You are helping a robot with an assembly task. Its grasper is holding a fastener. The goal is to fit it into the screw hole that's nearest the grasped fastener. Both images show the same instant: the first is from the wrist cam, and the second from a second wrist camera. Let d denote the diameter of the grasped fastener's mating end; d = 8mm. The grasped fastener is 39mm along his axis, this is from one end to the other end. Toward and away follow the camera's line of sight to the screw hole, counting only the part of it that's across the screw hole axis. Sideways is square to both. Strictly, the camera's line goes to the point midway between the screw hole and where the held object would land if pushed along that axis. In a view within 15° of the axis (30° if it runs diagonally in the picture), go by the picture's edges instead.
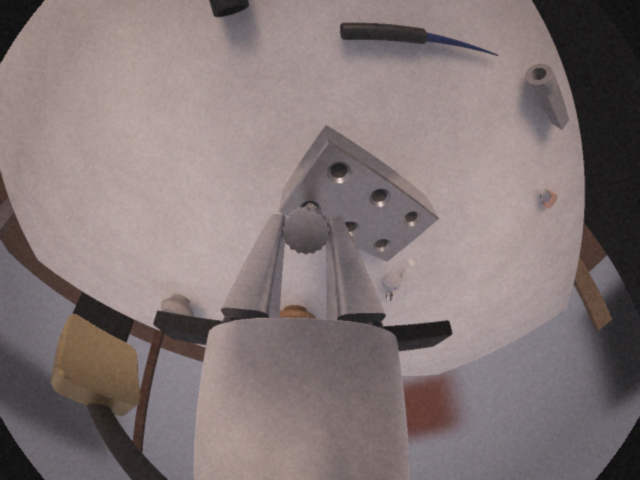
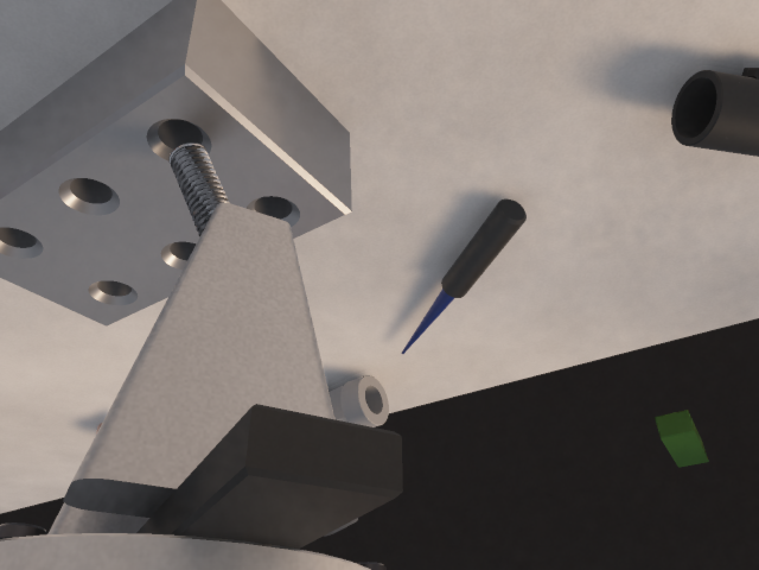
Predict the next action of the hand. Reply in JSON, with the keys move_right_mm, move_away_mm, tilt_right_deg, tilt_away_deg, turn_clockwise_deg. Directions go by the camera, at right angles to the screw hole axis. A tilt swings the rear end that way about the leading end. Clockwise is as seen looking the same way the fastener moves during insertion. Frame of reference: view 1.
{"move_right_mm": -0.1, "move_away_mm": 2.0, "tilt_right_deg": 2, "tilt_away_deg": 24, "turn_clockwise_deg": 0}
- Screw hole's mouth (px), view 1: (310, 209)
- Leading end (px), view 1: (310, 209)
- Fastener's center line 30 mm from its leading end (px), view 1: (307, 225)
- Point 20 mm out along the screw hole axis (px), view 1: (309, 233)
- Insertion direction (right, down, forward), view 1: [-0.01, -0.72, 0.70]
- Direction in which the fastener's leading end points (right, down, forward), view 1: [0.01, -0.36, 0.93]
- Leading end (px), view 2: (187, 155)
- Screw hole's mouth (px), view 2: (179, 142)
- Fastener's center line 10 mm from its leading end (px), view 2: (203, 193)
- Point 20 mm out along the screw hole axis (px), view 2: (166, 218)
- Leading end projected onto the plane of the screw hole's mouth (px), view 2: (189, 145)
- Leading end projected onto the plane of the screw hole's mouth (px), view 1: (310, 206)
